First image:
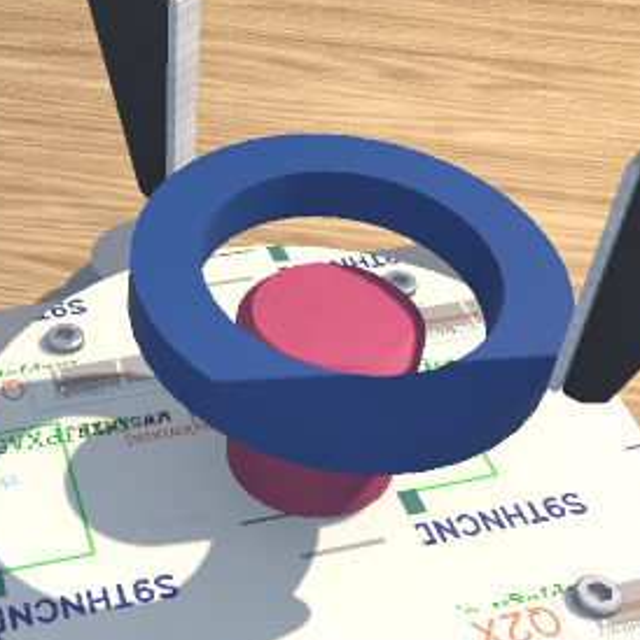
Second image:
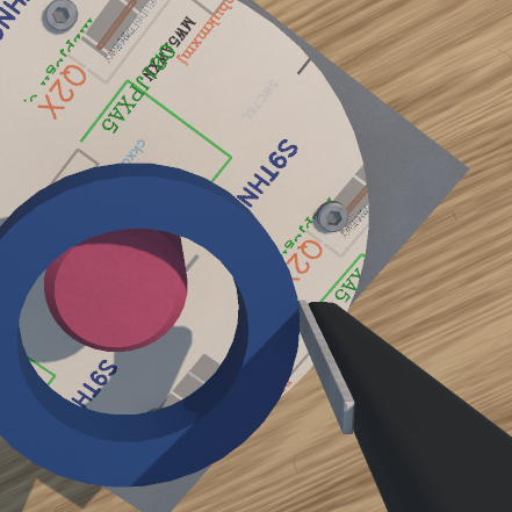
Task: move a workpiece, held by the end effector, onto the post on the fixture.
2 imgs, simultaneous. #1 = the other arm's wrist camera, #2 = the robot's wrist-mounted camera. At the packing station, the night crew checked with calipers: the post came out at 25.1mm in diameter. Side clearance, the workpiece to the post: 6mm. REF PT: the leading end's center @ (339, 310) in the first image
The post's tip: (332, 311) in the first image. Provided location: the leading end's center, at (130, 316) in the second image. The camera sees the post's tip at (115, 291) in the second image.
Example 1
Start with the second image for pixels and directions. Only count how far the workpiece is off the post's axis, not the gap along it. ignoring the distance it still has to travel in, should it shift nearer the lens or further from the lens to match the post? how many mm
nearer the lens, 2.8 mm

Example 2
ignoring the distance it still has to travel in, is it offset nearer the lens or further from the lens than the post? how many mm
further from the lens, 2.8 mm

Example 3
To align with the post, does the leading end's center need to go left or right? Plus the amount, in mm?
2.6 mm left

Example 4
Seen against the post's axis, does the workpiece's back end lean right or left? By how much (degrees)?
5° right

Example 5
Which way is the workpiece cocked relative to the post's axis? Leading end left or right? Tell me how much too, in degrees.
5° left
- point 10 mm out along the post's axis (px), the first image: (341, 249)
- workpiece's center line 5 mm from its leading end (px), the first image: (347, 280)
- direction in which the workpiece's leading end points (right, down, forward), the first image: [-0.07, 0.63, 0.77]
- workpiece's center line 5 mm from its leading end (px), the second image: (132, 330)
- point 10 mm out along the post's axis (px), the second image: (114, 318)
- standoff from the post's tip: 3.4 mm
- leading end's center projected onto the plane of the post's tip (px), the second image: (130, 306)
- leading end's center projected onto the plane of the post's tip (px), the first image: (336, 330)

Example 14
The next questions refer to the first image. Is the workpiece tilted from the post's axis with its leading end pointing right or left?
left

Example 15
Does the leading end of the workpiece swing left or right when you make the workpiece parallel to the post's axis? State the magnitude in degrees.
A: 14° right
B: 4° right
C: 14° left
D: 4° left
B
